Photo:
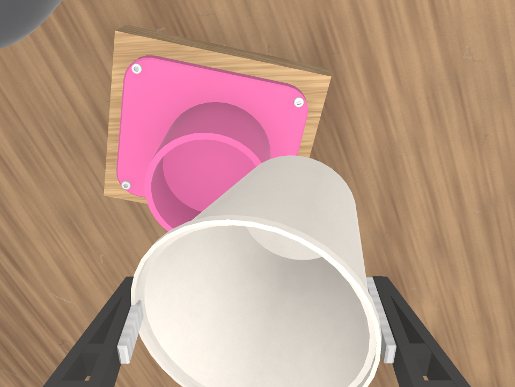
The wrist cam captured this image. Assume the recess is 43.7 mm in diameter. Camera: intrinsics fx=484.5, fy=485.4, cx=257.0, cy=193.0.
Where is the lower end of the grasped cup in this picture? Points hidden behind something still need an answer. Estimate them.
[295, 210]

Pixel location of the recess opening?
[207, 192]

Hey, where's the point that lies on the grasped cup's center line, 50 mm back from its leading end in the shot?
[256, 311]

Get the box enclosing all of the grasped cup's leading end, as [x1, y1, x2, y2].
[238, 155, 356, 260]

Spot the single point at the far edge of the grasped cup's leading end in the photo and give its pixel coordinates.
[289, 259]

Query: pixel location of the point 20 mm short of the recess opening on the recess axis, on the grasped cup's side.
[201, 218]

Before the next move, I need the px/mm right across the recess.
2.6

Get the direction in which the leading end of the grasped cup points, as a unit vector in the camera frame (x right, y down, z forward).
[0.26, -0.45, 0.86]

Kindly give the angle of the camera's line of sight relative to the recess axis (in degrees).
27°

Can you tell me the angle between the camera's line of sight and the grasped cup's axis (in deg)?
31°

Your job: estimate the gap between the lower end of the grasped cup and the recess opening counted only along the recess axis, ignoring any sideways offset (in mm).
27.1 mm

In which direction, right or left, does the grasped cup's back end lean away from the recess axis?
Left

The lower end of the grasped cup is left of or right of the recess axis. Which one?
Right

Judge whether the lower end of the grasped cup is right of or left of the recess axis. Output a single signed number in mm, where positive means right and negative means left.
31.6

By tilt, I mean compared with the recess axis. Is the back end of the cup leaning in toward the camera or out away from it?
away

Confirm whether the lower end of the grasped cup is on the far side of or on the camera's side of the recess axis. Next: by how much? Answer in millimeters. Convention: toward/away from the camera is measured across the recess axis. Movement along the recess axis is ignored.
Camera's side, 10.0 mm
